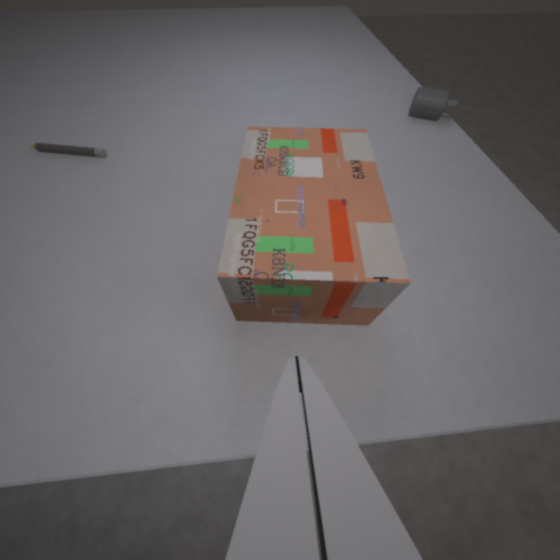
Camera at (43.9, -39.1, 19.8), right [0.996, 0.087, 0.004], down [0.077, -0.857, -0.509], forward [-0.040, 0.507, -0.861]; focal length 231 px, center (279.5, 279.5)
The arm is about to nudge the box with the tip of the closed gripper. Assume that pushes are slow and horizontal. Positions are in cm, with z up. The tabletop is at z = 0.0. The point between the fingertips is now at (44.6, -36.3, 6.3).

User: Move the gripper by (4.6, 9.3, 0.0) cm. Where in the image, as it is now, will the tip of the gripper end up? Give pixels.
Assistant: (362, 238)

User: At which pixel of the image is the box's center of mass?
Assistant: (304, 220)

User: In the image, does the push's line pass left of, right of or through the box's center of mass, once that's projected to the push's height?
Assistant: Right of it

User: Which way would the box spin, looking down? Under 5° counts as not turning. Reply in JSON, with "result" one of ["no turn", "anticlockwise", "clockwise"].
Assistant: {"result": "anticlockwise"}
